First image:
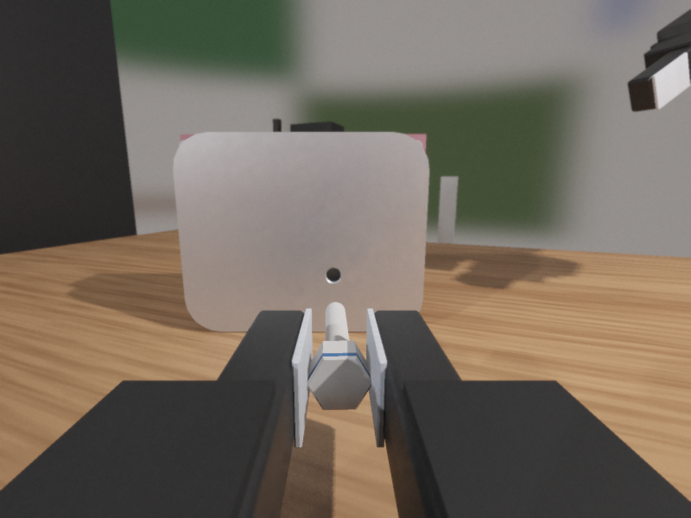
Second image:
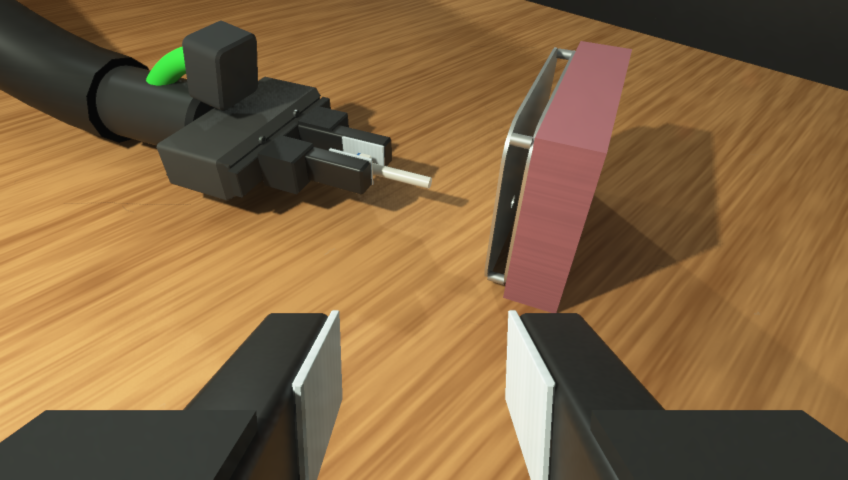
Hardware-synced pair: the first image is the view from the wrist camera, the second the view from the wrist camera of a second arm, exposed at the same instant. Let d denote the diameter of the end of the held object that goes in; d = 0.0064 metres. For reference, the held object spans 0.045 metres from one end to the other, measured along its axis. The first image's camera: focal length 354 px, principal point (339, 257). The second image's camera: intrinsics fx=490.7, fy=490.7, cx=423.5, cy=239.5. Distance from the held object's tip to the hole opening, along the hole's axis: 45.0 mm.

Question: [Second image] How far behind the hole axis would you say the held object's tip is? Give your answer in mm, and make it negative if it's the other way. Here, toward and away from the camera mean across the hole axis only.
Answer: -1
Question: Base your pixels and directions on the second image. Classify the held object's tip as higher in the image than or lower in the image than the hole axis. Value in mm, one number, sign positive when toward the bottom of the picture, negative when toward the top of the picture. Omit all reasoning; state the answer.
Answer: 1
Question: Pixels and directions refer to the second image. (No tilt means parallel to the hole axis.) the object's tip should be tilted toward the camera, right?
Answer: yes
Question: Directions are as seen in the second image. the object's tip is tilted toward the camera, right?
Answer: no
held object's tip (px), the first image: (335, 311)
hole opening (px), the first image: (333, 275)
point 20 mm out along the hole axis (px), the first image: (332, 287)
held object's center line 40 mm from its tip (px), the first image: (339, 371)
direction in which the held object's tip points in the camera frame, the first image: [-0.03, -0.18, 0.98]
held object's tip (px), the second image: (430, 183)
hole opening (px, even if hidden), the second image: (509, 201)
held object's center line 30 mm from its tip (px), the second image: (380, 170)
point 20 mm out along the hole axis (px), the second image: (473, 191)
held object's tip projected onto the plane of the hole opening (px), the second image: (509, 203)
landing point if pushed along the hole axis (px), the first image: (336, 277)
